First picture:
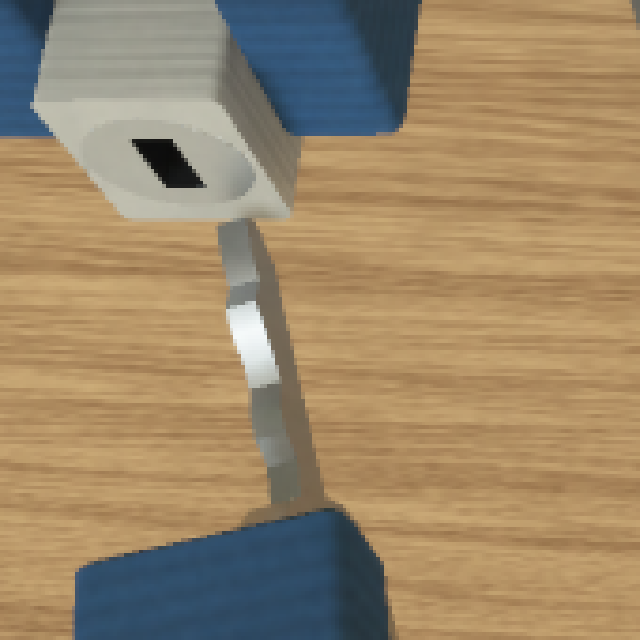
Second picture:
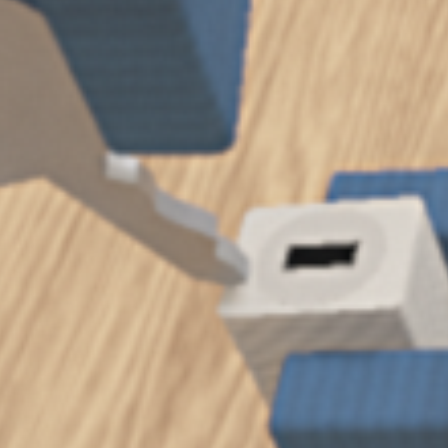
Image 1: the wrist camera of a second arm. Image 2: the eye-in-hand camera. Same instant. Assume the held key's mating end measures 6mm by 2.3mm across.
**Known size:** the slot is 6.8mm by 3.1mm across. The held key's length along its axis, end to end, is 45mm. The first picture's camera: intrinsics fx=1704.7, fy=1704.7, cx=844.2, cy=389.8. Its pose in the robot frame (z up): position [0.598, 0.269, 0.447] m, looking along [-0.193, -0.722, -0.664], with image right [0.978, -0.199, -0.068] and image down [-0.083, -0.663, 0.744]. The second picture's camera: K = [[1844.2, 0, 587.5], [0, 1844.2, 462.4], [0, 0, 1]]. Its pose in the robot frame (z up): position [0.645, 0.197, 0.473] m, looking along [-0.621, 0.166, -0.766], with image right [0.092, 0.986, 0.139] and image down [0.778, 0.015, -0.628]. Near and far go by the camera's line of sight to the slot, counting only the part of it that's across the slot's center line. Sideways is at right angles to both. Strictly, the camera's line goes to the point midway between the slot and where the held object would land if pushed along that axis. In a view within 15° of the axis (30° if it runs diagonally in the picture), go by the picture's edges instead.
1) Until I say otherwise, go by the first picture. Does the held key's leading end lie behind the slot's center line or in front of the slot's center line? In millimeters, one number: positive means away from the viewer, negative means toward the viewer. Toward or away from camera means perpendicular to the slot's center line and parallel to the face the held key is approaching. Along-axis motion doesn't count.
+4.6
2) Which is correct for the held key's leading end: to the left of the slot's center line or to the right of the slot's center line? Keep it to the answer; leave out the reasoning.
Right
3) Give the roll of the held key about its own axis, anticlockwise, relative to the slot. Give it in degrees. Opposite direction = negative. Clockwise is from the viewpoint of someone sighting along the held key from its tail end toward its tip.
+3.6
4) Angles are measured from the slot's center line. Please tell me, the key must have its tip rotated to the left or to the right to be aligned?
To the right.
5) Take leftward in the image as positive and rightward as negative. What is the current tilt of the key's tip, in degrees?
19.7°
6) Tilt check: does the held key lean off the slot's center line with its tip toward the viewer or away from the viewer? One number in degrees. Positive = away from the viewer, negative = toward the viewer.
-8.6
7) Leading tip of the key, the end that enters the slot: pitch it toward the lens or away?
Away
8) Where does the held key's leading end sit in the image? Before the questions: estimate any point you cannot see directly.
[236, 223]
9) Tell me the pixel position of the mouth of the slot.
[169, 163]
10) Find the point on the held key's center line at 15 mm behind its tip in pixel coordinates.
[277, 413]
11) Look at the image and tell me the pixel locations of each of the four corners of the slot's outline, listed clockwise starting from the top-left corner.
[129, 139], [172, 139], [206, 187], [166, 187]
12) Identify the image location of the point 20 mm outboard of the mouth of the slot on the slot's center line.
[123, 417]
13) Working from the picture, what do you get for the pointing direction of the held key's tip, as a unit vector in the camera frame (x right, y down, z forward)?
[-0.25, -0.96, 0.13]
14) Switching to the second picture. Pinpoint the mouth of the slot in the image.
[321, 256]
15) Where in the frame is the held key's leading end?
[241, 273]
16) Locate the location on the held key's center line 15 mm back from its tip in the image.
[127, 192]
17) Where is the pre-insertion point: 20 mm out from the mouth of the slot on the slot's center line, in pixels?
[246, 84]
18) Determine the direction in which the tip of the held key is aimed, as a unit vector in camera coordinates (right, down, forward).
[0.46, 0.35, 0.82]
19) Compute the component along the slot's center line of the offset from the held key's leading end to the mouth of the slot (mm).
1.5
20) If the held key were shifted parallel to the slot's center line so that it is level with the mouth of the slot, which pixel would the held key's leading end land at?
[246, 284]
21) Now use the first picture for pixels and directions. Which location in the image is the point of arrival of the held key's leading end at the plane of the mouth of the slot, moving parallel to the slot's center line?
[238, 206]
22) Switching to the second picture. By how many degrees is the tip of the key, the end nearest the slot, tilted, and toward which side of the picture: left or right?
20.7° to the right
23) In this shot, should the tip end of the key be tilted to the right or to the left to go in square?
It should be tilted to the left.
